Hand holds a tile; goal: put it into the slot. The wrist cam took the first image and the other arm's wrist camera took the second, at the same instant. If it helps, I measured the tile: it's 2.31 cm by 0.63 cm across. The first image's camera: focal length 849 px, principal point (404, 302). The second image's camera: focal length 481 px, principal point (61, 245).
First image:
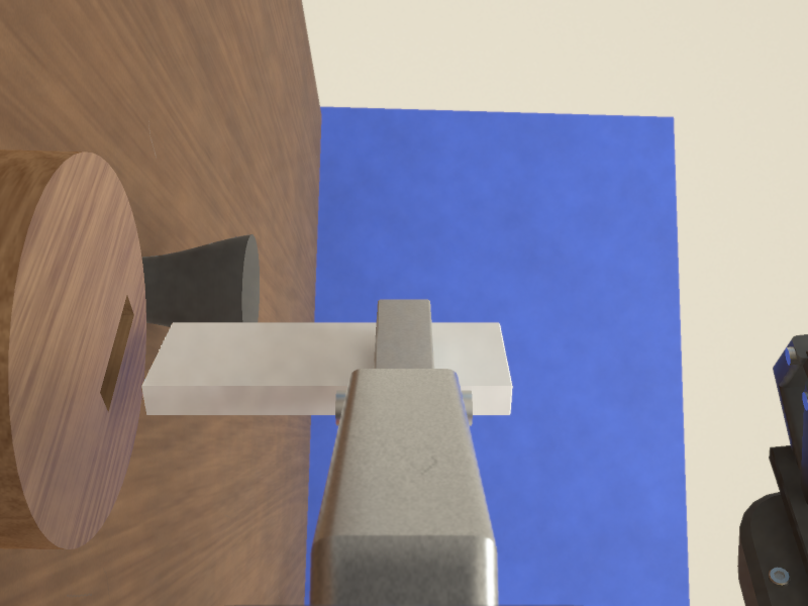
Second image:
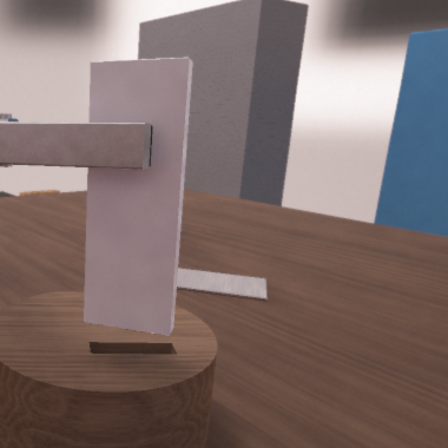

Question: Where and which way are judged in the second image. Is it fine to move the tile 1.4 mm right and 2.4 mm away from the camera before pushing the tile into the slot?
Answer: Not yet. Swing the tile's rear end 2 degrees toward the camera, pivoting on its tip. Twist it 22 degrees counterclockwise, as seen from its rear end. Then make that move, and slide it straight in.
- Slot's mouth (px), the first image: (118, 351)
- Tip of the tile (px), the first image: (159, 366)
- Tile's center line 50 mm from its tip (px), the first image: (418, 366)
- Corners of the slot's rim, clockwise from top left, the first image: (127, 293), (134, 315), (108, 412), (99, 392)
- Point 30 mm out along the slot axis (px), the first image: (274, 354)
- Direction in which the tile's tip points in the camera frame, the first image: [-1.00, 0.00, 0.00]
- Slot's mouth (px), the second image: (132, 348)
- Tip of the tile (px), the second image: (128, 325)
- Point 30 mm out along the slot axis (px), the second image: (138, 243)
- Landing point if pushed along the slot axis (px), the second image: (126, 351)
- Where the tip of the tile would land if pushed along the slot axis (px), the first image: (118, 365)
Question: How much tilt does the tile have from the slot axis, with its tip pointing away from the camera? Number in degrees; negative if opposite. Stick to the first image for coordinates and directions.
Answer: 2
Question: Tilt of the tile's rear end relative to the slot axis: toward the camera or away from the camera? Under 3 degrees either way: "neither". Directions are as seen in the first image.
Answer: neither
